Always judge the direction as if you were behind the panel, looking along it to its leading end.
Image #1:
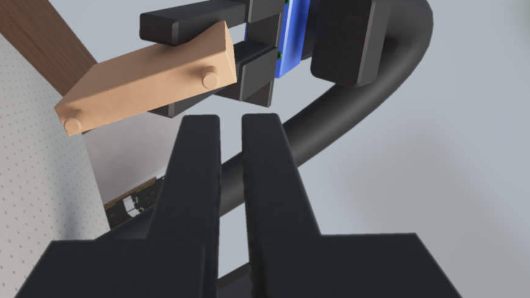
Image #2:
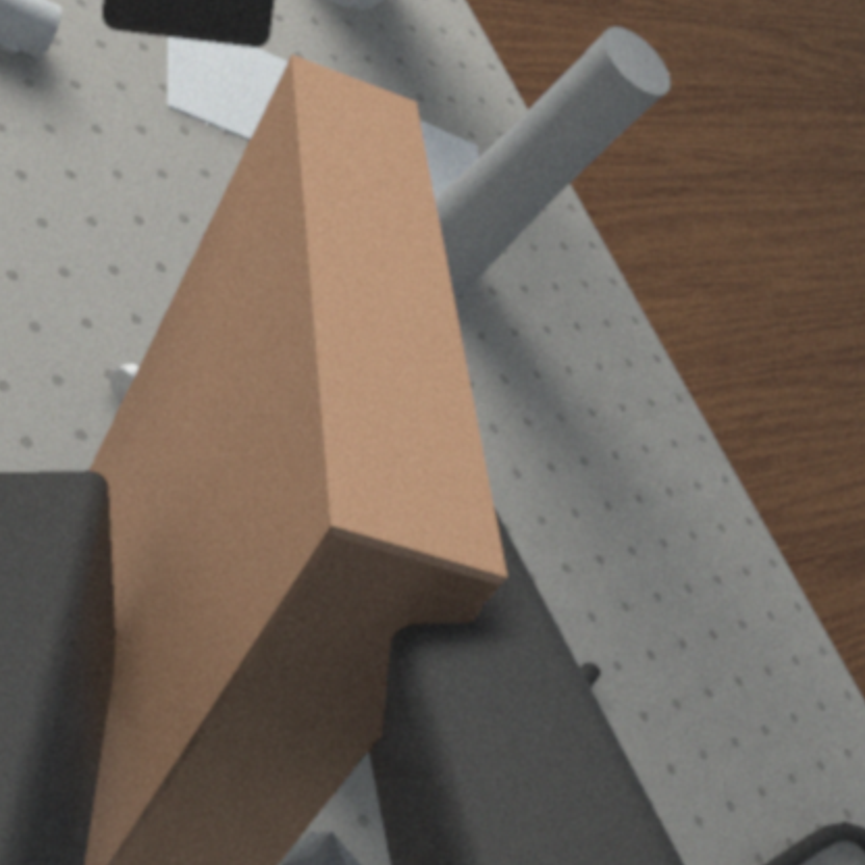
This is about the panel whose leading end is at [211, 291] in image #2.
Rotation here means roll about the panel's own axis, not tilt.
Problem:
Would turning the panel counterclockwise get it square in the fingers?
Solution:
yes

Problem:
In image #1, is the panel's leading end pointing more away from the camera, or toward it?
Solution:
toward
